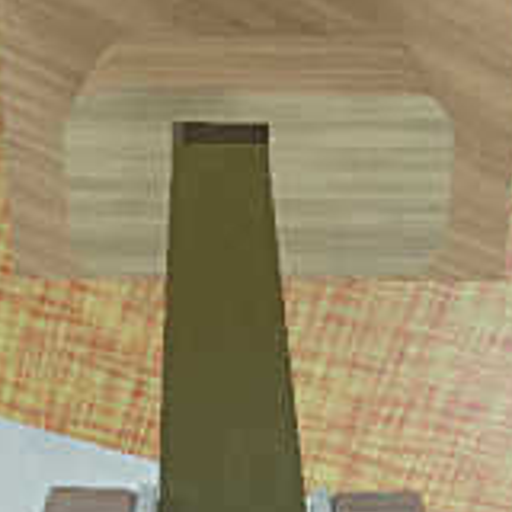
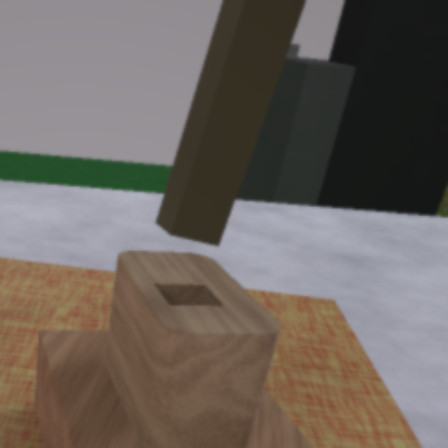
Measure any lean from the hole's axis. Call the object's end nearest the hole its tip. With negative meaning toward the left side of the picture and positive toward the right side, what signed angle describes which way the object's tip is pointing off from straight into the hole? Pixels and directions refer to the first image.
-4.3°
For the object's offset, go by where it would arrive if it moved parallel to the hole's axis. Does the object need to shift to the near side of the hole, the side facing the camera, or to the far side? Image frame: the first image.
far
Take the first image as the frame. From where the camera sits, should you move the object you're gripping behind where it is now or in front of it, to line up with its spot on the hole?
Behind
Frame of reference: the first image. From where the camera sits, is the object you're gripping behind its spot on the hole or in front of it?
In front
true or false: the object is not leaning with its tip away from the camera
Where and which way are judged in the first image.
true
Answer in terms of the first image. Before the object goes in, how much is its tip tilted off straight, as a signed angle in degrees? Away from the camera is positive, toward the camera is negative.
-9.4°
